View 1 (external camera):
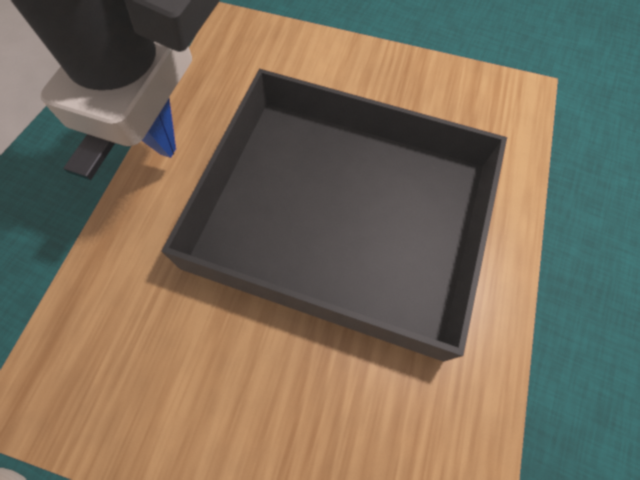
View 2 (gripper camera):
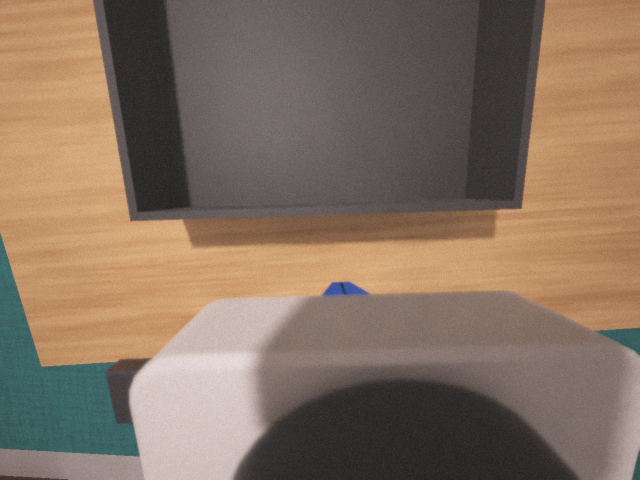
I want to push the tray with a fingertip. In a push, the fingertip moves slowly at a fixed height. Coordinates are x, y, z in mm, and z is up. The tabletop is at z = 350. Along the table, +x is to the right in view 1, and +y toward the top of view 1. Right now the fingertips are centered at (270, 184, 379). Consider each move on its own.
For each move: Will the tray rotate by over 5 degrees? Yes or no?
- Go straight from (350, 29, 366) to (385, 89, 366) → No
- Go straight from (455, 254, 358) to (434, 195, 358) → No
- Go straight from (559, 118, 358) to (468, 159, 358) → Yes
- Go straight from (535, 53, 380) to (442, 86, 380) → Yes
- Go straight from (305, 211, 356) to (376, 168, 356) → No
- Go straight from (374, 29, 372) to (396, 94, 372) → No
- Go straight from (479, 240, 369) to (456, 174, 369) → Yes
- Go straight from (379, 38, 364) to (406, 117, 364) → No
